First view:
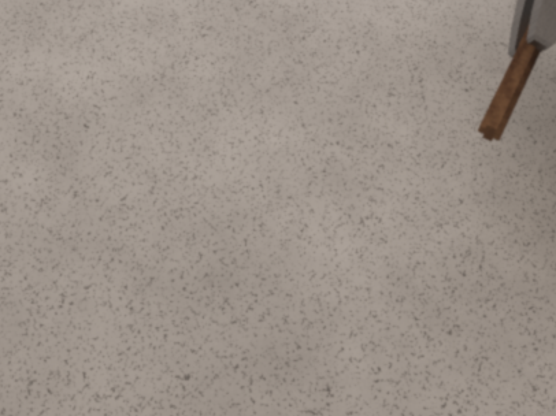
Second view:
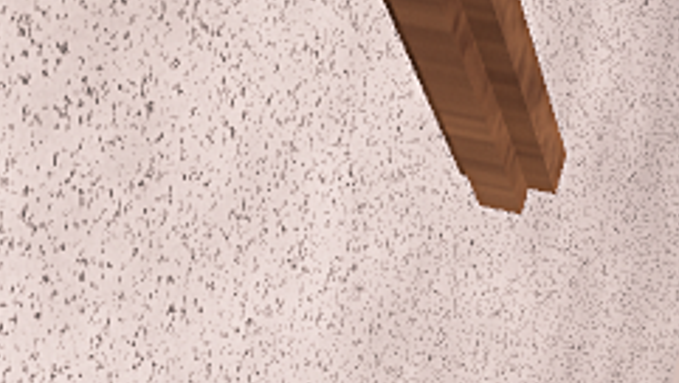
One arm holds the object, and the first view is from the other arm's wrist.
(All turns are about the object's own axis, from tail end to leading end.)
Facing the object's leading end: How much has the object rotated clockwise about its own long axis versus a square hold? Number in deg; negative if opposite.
-17
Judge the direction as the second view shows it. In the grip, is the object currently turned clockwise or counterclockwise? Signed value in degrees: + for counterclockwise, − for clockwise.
-17
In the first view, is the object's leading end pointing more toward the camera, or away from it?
toward
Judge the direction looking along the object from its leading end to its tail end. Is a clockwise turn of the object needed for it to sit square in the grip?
yes
